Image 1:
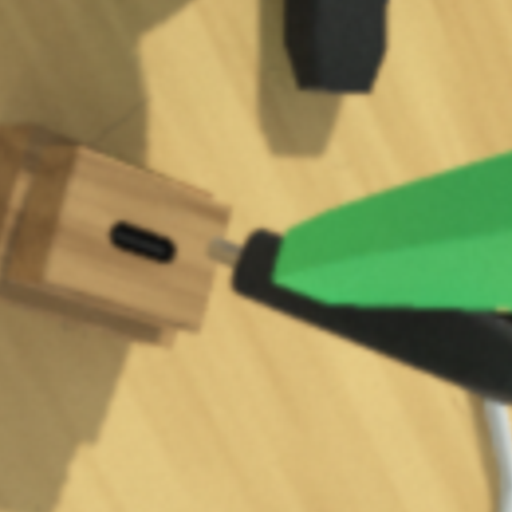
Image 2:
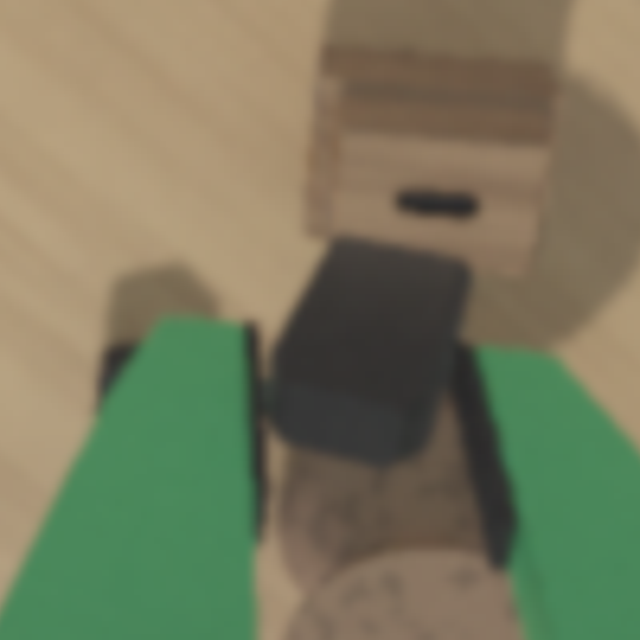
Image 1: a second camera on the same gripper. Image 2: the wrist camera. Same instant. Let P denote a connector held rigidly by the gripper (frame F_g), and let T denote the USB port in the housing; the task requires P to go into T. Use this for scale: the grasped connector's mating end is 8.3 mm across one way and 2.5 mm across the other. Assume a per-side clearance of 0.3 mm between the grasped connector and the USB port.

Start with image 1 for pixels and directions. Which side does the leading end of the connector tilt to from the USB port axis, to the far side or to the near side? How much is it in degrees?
near side, 10 deg
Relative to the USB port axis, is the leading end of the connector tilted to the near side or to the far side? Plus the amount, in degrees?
near side, 10 deg
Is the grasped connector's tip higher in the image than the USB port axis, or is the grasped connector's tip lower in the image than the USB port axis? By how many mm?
lower, 0.7 mm
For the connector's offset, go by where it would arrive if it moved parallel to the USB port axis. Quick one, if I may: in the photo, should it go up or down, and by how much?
Up, 0.7 mm
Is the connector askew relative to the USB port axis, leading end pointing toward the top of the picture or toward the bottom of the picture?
up
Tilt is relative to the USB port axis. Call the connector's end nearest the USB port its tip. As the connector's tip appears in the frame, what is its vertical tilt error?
Tip tilted up
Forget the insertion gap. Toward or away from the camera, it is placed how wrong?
Too far away from the camera
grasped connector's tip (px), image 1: [231, 255]
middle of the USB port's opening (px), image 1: [143, 243]
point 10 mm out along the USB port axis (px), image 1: [194, 246]
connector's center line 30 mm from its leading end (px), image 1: [444, 339]
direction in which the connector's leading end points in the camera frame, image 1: [-0.76, -0.29, 0.59]
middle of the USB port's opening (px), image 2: [437, 204]
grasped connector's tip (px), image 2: [406, 257]
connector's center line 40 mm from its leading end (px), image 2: [340, 418]
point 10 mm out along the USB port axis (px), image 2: [446, 252]
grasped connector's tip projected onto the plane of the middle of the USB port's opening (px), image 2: [398, 202]
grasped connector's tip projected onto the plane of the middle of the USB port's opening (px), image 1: [172, 251]
